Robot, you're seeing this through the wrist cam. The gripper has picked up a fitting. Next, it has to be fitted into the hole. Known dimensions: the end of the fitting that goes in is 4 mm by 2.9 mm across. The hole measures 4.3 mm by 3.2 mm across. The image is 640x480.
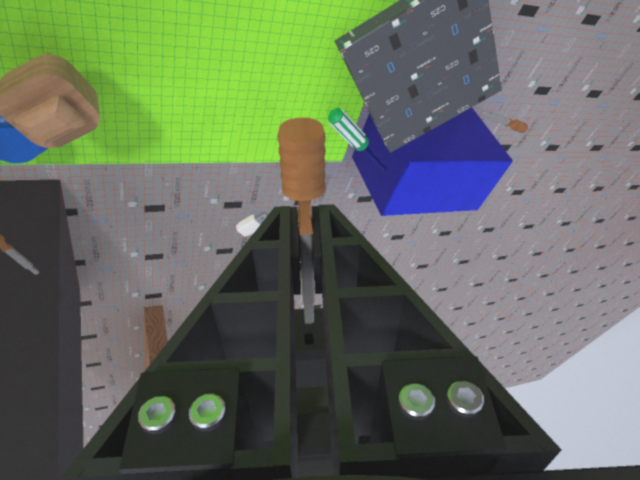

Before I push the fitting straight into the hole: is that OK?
No. Swing the fitting's back end 3 degrees to the right, pivoting on its leading end. Move the fitting 2.0 mm nearer to the camera. Then push it straight in.
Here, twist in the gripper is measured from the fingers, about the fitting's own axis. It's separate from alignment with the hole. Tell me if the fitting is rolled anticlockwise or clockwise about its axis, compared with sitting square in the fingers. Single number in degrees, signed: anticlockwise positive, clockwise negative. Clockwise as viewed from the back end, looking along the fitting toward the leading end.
3
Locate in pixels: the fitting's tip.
x=309, y=318
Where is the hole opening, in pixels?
x=308, y=338
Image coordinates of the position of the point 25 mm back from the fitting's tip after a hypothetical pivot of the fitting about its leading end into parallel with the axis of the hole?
x=311, y=268
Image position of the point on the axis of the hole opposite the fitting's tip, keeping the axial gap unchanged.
x=309, y=323
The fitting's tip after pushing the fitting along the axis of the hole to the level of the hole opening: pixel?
x=308, y=333
